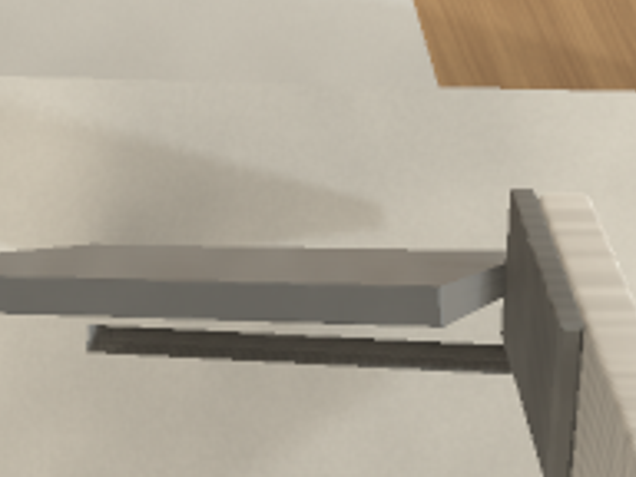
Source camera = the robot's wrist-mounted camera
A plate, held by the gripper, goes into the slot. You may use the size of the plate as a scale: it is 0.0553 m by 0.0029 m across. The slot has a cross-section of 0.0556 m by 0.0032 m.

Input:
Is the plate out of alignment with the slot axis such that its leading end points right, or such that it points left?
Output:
Right
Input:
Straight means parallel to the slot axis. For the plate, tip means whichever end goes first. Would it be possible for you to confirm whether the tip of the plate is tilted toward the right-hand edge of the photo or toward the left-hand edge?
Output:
It is tilted toward the right-hand edge.
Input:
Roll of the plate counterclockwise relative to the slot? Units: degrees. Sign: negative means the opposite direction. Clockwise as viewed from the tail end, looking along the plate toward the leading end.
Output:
2
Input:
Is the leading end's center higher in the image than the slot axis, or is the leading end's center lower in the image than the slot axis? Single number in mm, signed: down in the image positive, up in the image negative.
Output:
-10.5
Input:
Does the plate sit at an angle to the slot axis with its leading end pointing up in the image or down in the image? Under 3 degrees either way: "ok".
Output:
ok
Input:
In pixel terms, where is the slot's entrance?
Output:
[311, 349]
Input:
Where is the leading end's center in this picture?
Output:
[305, 260]
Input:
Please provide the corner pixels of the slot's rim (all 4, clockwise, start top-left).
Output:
[87, 324], [546, 347], [547, 376], [86, 352]
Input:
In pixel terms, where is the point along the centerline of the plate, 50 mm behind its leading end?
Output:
[174, 283]
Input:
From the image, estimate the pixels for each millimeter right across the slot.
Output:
8.3
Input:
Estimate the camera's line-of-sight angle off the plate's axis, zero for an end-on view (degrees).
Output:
14 degrees
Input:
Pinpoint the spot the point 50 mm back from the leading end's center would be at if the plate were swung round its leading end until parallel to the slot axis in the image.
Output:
[263, 292]
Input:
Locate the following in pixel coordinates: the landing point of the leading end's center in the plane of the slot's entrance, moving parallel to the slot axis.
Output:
[308, 258]
